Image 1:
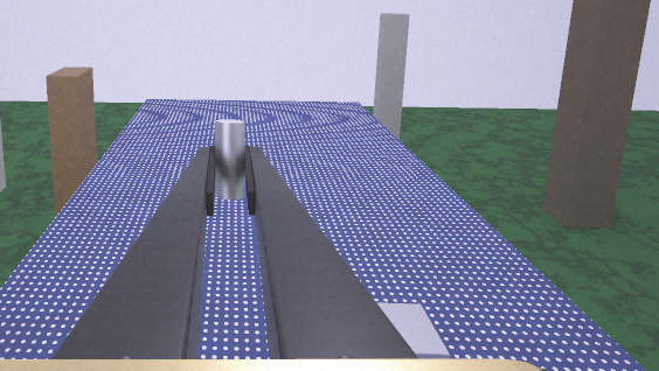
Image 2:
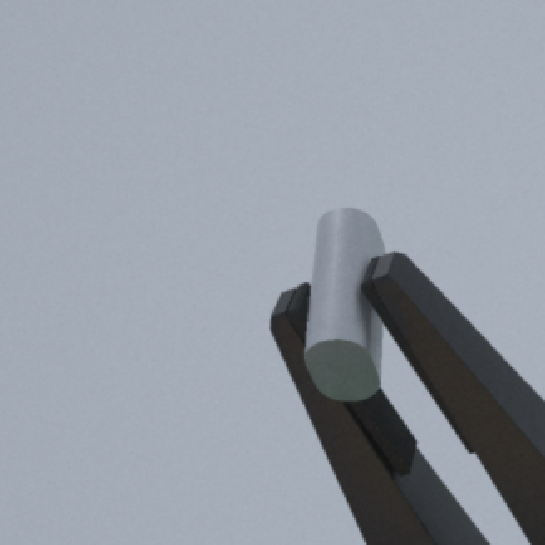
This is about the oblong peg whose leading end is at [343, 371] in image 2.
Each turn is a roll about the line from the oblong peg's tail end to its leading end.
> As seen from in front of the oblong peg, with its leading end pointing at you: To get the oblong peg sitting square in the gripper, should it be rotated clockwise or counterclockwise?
Counterclockwise
